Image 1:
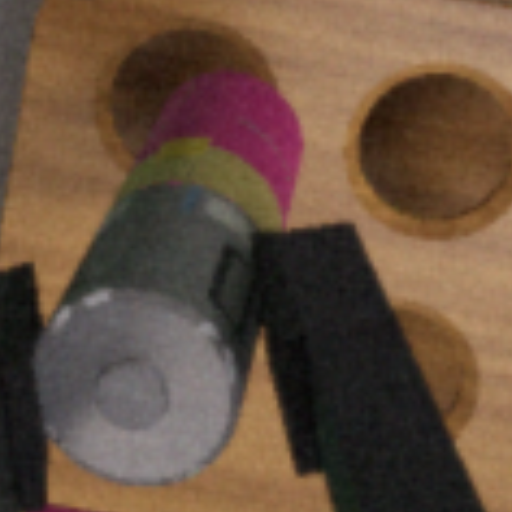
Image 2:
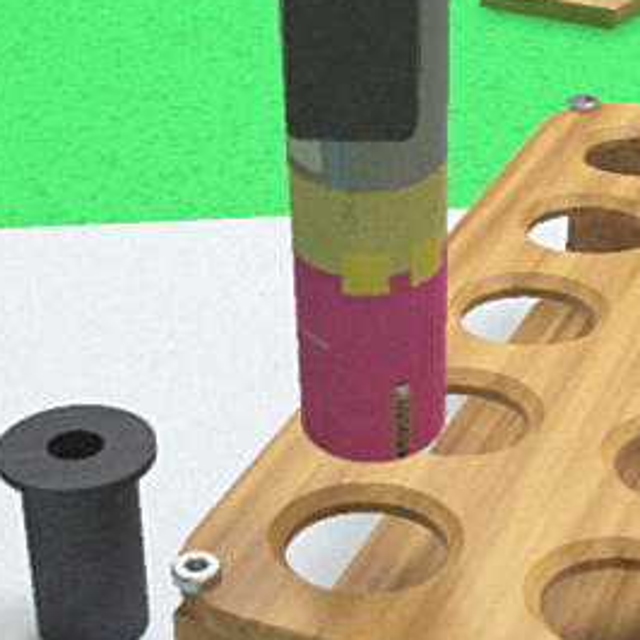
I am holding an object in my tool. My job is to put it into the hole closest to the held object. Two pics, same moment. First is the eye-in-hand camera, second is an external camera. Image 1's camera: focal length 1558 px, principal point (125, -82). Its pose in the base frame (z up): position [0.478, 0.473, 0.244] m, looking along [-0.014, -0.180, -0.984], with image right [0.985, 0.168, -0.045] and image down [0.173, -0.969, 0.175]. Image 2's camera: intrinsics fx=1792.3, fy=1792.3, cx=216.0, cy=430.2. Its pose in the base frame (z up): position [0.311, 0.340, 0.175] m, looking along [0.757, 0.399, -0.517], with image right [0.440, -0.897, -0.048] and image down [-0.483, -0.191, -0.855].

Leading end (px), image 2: (373, 418)
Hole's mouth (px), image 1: (186, 108)
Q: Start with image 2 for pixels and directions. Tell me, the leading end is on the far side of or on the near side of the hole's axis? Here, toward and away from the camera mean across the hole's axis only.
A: Far side
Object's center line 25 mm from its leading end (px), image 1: (201, 215)
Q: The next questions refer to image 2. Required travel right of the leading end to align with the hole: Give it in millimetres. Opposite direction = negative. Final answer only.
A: -0.9
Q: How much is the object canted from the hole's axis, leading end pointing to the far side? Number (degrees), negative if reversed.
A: 8
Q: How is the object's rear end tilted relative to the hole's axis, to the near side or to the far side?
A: Near side
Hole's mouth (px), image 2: (366, 535)
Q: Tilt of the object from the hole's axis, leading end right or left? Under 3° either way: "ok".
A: ok
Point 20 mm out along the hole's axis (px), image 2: (365, 400)
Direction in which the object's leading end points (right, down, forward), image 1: [0.19, -0.19, 0.96]
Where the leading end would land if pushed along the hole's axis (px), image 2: (373, 511)
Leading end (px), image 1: (229, 140)
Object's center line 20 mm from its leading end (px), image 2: (370, 289)
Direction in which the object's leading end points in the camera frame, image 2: [0.07, 0.77, 0.63]
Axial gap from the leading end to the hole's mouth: 14.2 mm
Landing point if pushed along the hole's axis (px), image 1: (227, 107)
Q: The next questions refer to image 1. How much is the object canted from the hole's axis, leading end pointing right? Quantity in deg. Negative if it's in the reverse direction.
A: 8
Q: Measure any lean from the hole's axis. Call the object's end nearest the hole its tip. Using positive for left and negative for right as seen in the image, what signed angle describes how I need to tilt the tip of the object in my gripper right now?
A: 8°
